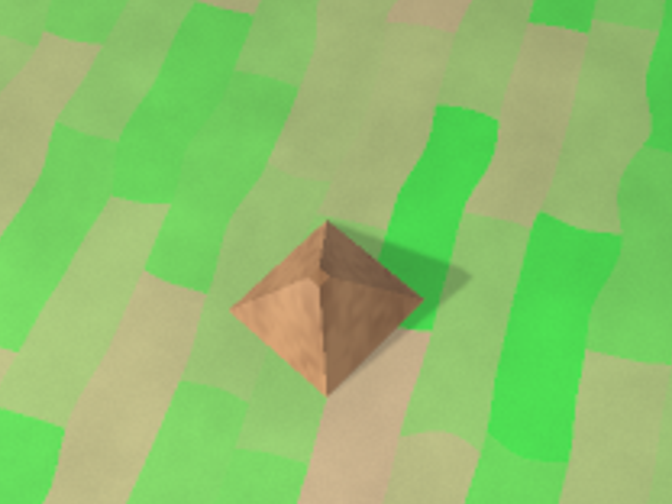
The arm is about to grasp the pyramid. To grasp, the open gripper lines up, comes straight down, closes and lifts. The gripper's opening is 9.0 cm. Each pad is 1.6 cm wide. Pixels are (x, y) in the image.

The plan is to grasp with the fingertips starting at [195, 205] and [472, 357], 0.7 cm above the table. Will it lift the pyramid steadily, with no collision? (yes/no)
no
